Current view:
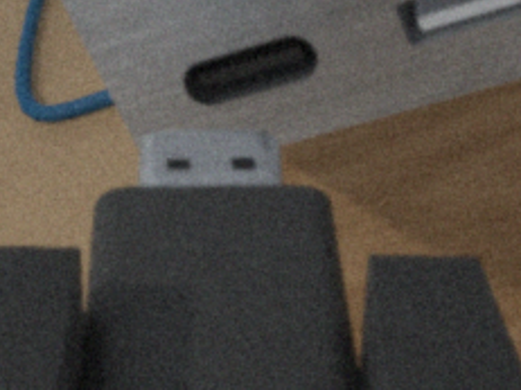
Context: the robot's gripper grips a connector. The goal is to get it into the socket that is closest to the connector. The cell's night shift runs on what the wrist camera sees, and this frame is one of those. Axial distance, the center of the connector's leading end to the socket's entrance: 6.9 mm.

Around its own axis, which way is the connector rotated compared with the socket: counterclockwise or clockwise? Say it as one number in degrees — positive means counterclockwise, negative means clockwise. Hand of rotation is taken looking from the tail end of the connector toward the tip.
-22
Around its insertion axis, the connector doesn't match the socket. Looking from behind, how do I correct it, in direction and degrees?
Counter-clockwise by 22°
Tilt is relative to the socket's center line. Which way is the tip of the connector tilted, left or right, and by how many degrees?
Left, 5 degrees
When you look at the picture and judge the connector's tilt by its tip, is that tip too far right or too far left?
The tip is too far left.
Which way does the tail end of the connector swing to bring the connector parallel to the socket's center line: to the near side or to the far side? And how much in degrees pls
0 deg
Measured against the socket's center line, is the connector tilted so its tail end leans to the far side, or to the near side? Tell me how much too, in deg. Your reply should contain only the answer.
0 deg
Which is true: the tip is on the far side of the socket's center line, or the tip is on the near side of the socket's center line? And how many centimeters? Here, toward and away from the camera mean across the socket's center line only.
far side, 0.4 cm
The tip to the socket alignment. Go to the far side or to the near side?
near side
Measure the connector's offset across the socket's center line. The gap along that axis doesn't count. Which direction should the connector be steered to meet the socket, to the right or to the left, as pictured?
It should be steered to the right.
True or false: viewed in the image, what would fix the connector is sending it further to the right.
True
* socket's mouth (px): [250, 71]
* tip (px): [209, 149]
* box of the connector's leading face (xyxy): [139, 127, 279, 170]
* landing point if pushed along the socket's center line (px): [214, 104]
